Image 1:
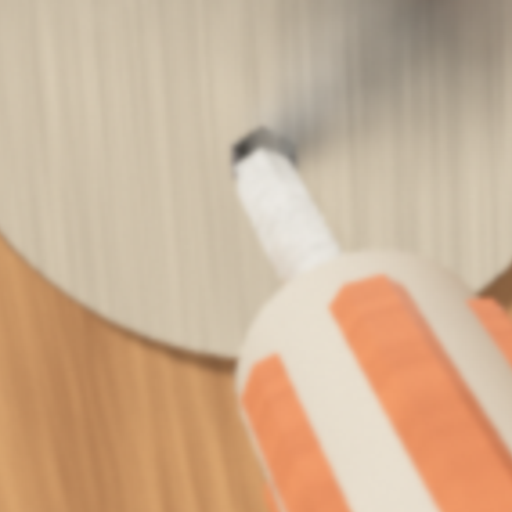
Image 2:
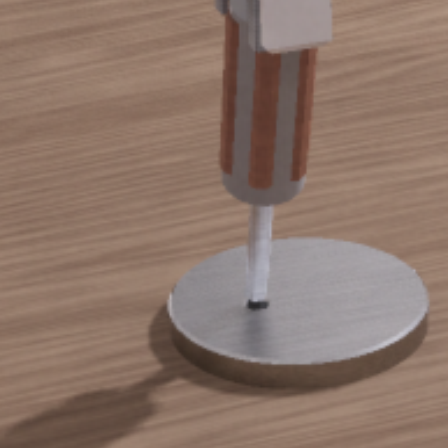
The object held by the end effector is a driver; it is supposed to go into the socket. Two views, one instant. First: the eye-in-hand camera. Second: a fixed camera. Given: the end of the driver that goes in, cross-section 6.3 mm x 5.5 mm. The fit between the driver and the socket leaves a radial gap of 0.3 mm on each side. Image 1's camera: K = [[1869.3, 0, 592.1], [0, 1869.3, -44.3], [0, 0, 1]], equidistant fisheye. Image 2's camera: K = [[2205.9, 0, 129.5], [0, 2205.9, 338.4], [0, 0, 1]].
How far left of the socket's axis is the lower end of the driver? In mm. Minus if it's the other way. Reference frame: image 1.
0
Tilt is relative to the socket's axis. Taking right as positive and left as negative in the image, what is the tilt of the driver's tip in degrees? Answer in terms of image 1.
-17°
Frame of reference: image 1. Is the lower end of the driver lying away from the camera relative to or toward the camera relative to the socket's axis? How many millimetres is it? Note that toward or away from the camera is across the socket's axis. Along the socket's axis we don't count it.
0 mm
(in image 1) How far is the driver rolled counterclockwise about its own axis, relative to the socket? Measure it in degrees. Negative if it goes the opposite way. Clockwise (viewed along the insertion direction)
0
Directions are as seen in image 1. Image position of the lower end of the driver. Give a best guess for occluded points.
(262, 174)
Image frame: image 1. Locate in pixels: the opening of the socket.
(264, 162)
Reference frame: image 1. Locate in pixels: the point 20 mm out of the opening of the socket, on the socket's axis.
(241, 240)
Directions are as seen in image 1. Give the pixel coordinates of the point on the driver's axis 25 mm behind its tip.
(315, 274)
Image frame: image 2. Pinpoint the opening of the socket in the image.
(256, 303)
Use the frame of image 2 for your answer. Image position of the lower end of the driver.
(255, 295)
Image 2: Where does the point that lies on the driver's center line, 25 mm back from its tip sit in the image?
(259, 230)
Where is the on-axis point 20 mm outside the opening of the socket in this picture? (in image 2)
(254, 240)
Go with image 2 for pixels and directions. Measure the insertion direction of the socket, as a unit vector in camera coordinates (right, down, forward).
[0.06, 0.87, 0.49]
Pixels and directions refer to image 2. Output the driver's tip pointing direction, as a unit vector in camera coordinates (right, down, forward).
[0.00, 0.69, 0.73]
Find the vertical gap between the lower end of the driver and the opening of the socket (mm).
3 mm
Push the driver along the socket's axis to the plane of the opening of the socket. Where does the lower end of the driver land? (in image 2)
(256, 304)
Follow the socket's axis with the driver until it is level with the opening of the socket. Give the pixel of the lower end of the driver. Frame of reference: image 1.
(265, 164)
